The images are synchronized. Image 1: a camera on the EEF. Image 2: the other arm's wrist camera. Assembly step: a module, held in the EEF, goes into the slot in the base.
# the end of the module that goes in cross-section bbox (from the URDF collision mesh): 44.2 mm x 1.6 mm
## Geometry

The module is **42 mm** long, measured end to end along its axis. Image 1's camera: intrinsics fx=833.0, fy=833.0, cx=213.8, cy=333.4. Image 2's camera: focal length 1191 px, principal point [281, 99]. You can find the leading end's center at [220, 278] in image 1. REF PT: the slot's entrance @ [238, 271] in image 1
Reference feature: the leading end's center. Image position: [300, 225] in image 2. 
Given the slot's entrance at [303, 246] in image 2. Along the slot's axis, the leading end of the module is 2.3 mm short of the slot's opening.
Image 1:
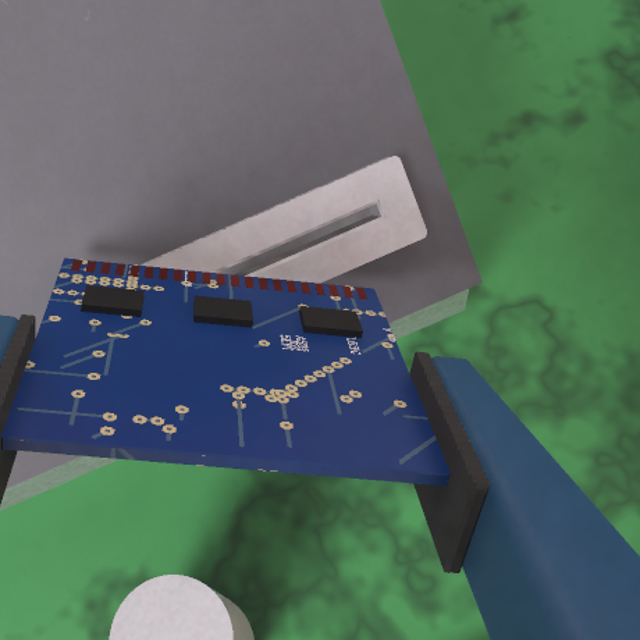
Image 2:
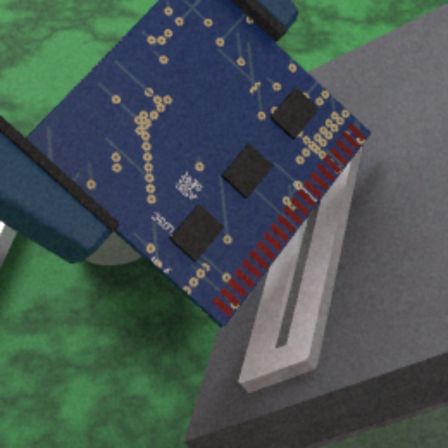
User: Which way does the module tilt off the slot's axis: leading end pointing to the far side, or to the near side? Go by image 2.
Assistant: near side
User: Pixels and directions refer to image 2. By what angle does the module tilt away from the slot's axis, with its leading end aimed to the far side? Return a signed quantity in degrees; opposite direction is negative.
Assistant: -17.1
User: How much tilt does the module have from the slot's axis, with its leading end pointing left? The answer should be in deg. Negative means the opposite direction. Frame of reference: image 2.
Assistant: -8.3
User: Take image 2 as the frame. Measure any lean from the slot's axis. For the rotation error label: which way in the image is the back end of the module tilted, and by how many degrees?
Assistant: Left, 8.3°
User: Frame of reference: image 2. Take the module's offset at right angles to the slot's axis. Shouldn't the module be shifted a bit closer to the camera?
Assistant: Yes
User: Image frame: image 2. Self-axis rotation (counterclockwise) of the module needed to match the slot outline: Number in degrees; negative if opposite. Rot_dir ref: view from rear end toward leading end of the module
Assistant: 29.0
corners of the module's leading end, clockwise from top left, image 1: [66, 257], [371, 287], [369, 297], [66, 268]
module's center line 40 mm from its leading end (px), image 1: [228, 448]
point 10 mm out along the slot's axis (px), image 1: [244, 279]
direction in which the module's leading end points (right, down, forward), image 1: [-0.01, -0.49, 0.87]
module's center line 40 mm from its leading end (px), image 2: [121, 59]
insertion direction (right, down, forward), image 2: [0.56, 0.73, 0.38]
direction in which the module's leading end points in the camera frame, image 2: [0.73, 0.68, 0.10]
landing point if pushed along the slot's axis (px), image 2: [308, 234]
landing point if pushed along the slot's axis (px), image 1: [219, 276]
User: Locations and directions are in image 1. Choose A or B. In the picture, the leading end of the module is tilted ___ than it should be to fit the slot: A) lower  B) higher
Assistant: B
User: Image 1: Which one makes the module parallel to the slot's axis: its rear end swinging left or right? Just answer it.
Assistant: right
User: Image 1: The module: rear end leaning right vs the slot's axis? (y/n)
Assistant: no
